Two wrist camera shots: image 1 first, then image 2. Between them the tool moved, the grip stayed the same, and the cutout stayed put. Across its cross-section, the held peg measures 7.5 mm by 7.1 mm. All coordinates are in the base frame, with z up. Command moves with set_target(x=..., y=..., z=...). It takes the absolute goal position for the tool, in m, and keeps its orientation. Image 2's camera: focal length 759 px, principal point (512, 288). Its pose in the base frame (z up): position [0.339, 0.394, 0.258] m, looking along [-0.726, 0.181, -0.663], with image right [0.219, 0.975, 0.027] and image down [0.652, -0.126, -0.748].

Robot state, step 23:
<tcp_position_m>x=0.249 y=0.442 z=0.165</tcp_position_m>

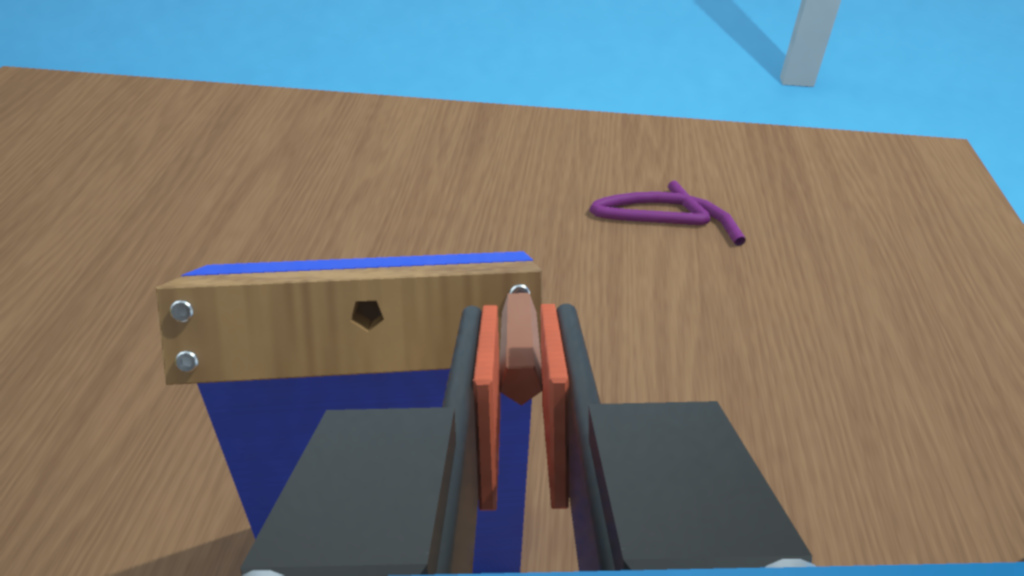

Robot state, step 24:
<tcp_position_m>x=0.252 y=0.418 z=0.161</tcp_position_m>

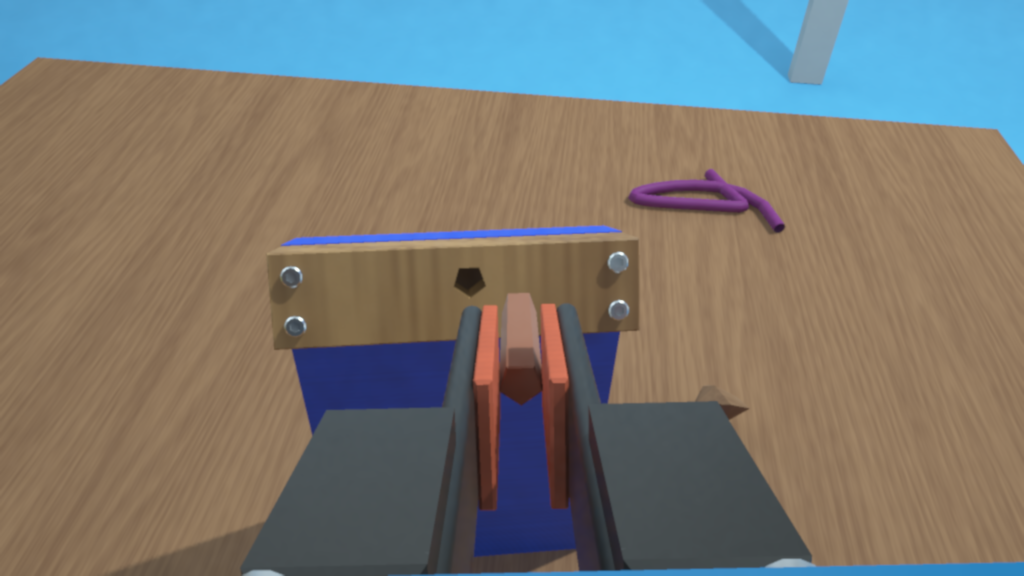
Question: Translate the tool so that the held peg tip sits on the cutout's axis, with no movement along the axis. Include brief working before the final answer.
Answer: Now at x=0.252 y=0.418 z=0.161
Move by x=-0.003 y=-0.010 z=0.003
x: 0.252 - 0.003 = 0.249
y: 0.418 - 0.010 = 0.408
z: 0.161 + 0.003 = 0.164
So: set_target(x=0.249, y=0.408, z=0.164)
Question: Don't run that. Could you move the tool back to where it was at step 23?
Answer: set_target(x=0.249, y=0.442, z=0.165)
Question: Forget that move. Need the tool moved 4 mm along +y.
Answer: set_target(x=0.252, y=0.422, z=0.161)
